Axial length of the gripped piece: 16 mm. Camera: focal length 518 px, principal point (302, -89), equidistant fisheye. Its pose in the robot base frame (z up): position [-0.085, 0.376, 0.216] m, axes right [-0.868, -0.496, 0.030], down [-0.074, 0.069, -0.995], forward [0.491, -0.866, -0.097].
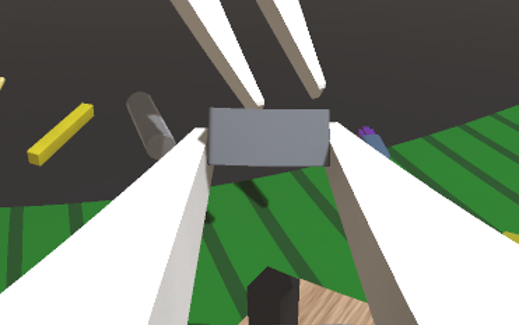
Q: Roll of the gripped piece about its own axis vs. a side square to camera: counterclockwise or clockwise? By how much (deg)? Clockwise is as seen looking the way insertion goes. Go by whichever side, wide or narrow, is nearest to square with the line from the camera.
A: 2 degrees counterclockwise
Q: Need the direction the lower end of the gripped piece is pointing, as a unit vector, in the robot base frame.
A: [-0.29, 0.45, -0.85]
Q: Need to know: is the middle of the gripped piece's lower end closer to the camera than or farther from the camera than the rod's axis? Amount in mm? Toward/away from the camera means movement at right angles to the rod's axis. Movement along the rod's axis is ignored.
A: 0 mm
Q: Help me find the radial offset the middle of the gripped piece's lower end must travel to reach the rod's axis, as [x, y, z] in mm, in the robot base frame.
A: [-2.0, -0.9, 0.0]
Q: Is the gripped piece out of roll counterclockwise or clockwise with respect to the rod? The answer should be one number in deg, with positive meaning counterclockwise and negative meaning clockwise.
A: 35
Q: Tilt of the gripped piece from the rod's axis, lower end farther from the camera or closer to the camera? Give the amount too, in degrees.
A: 32 degrees closer
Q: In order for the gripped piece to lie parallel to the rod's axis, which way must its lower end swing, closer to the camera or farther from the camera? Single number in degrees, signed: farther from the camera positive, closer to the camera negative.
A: 32
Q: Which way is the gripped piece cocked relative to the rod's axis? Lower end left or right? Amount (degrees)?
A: 0 degrees
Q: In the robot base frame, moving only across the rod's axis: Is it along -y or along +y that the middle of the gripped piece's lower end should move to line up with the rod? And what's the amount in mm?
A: 1 mm -y
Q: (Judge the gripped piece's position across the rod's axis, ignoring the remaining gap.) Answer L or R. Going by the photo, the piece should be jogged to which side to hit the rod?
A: R
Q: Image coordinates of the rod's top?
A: (273, 283)
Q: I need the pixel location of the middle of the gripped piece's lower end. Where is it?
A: (267, 165)
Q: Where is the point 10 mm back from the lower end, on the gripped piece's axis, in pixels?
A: (267, 133)
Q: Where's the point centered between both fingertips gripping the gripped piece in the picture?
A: (267, 144)
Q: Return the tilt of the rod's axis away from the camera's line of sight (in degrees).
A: 43
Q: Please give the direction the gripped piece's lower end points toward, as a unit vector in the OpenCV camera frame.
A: [0.01, 0.89, -0.45]
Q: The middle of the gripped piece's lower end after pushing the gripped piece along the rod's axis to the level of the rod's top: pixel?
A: (267, 282)
